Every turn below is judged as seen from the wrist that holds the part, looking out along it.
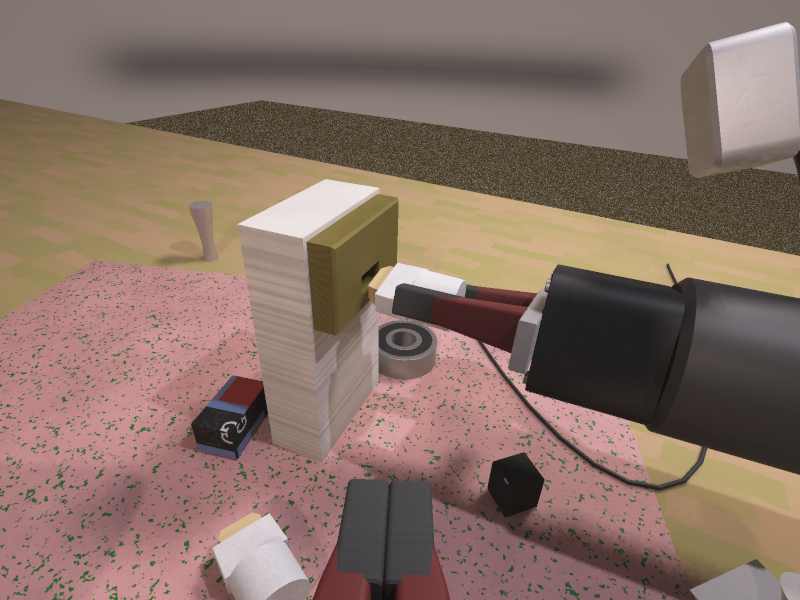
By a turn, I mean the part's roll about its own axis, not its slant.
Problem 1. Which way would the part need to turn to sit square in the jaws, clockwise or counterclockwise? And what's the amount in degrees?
clockwise, 30°
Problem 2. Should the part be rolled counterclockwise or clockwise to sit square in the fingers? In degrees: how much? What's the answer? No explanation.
clockwise, 30°
